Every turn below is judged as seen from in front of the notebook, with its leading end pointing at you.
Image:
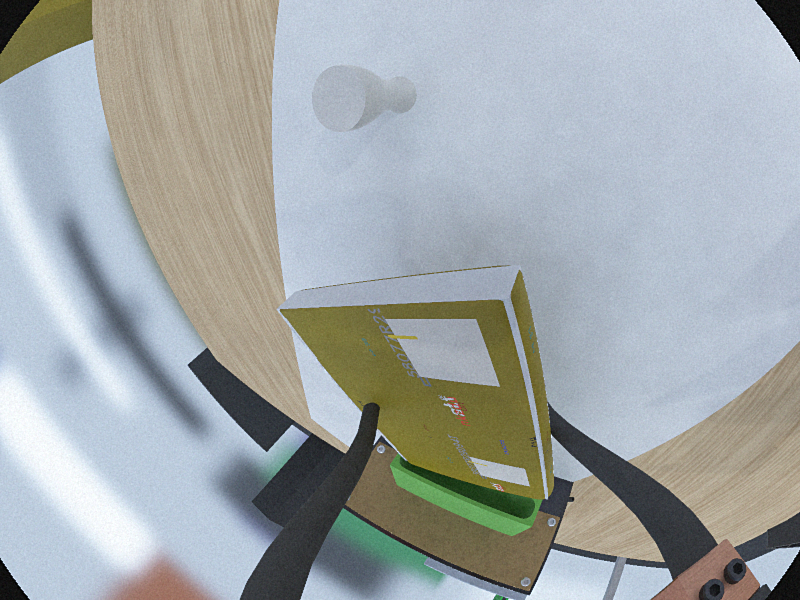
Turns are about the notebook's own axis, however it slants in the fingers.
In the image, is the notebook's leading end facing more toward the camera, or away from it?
away
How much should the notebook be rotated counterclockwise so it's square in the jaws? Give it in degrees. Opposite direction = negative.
-33
